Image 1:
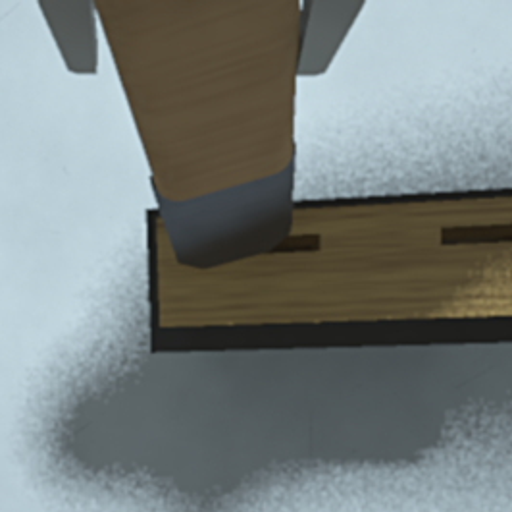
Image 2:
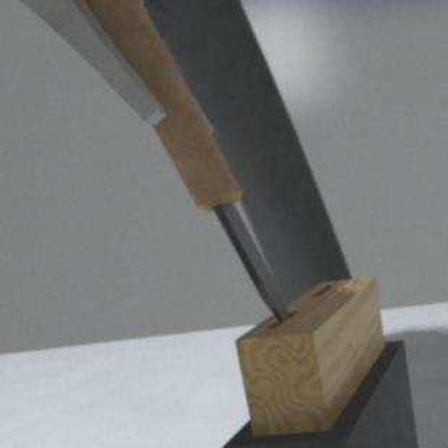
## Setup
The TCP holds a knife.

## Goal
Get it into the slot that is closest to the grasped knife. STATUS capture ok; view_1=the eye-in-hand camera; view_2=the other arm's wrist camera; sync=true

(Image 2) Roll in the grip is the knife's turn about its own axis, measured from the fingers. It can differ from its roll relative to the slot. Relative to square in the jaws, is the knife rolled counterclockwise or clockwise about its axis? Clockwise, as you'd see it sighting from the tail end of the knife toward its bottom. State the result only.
counterclockwise
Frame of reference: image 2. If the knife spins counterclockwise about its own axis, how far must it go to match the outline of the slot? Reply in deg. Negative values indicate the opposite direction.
-12.9
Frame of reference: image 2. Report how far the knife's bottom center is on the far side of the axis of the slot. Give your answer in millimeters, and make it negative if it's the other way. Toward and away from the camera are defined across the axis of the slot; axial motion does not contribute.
-6.3
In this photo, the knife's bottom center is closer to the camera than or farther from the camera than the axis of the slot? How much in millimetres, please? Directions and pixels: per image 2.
closer, 6.3 mm
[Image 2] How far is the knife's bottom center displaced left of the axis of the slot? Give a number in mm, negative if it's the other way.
-0.6
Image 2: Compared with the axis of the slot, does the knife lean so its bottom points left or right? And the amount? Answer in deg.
right, 17.7 degrees
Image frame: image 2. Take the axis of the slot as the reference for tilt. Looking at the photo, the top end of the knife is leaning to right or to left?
left
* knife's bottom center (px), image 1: [235, 258]
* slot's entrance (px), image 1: [261, 245]
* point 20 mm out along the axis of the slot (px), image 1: [262, 232]
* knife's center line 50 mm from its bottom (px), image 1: [214, 113]
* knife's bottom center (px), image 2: [283, 317]
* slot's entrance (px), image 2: [282, 320]
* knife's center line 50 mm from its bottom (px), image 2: [203, 167]
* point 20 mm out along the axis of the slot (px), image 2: [271, 258]
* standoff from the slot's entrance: 1.9 mm
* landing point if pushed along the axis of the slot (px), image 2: [285, 323]
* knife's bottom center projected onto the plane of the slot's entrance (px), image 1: [235, 259]
